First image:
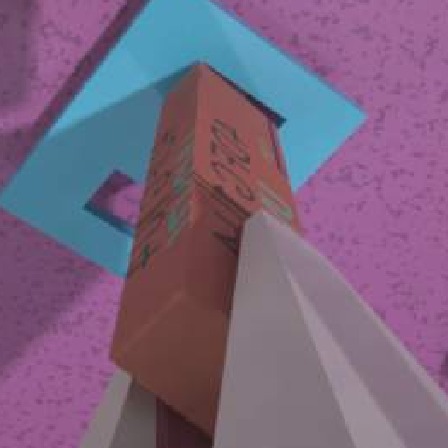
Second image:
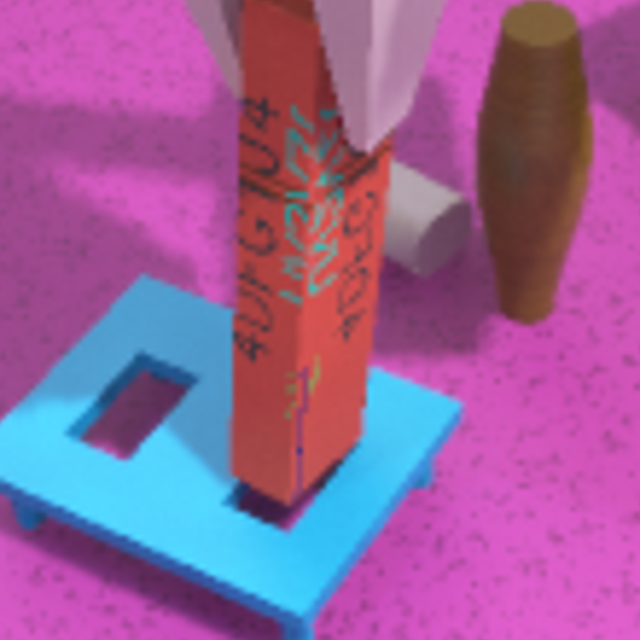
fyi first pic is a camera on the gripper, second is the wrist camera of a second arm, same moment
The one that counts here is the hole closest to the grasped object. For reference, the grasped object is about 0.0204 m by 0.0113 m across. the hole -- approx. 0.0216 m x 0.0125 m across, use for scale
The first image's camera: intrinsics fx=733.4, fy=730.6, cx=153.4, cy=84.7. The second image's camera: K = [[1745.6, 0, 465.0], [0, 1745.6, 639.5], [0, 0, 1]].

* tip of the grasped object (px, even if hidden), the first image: (219, 112)
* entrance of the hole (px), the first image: (226, 113)
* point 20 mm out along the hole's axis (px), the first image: (236, 162)
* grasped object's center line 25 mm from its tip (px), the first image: (220, 159)
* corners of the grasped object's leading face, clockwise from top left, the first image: (200, 62), (272, 124), (237, 159), (166, 99)
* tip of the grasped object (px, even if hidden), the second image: (296, 457)
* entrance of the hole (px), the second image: (291, 472)
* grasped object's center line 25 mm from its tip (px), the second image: (305, 334)
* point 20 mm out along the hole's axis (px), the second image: (281, 384)
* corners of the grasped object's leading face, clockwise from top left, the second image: (233, 475), (305, 411), (357, 438), (287, 505)
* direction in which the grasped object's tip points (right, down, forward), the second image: [-0.12, 0.65, 0.75]
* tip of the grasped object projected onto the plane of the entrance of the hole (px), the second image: (297, 464)
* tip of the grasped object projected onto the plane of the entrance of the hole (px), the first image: (218, 108)
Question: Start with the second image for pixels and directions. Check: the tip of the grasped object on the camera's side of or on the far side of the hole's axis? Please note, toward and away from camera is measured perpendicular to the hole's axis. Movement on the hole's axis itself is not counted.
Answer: far side
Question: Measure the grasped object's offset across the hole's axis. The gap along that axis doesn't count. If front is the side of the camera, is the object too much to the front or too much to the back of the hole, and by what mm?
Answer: Too much to the back, 1.7 mm.
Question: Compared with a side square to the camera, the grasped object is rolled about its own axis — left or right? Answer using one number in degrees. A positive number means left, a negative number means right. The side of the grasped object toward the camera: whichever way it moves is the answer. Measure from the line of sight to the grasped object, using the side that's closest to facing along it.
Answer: 33
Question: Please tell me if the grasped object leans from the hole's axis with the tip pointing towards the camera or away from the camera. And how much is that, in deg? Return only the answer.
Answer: 4° towards
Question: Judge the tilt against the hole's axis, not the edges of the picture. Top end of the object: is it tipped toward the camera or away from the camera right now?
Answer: away
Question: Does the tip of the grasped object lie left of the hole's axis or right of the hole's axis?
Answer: right
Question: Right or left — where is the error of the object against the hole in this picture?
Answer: Right
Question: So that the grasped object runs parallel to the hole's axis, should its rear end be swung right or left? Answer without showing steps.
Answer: left
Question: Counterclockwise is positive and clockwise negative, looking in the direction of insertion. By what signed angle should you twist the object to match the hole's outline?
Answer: +4°
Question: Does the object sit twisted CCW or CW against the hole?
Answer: It sits twisted 4° CW.
